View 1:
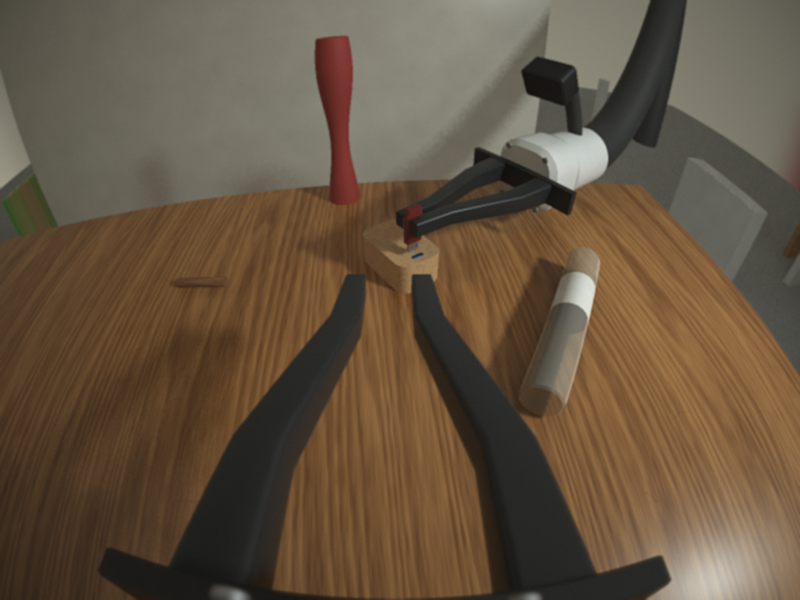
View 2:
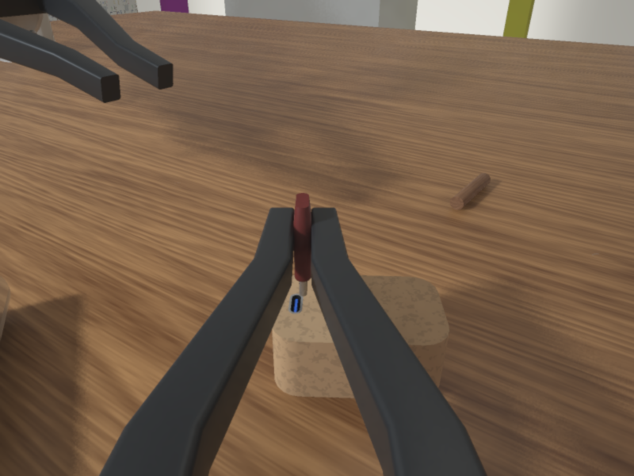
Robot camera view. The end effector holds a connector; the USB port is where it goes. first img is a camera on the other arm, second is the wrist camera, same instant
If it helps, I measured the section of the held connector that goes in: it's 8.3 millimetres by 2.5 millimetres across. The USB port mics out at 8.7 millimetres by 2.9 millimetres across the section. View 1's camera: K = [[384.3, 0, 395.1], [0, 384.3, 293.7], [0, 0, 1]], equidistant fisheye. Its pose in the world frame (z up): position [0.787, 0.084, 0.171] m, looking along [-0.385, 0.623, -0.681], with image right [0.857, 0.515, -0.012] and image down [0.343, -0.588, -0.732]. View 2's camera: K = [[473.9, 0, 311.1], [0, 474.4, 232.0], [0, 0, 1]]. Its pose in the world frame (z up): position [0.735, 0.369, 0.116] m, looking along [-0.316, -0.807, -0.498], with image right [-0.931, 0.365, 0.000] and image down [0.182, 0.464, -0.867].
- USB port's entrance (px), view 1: (417, 255)
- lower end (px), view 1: (412, 249)
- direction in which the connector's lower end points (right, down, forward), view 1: [0.01, 0.73, 0.68]
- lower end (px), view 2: (303, 288)
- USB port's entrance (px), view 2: (295, 303)
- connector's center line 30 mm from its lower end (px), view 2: (302, 202)
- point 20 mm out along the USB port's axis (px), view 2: (294, 249)
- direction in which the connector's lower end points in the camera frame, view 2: [0.00, 0.87, 0.50]
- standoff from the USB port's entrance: 4.3 mm
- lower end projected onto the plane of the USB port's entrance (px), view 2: (303, 299)
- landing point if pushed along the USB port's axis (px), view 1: (412, 255)
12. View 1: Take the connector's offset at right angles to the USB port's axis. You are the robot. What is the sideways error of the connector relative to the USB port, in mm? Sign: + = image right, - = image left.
-3.0 mm
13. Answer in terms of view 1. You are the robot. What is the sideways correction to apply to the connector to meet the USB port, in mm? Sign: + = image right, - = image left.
+3.0 mm
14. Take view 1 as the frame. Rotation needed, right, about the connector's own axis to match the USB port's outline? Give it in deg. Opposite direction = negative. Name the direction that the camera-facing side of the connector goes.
-2
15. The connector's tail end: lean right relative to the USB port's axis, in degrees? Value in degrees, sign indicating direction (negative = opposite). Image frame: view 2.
0
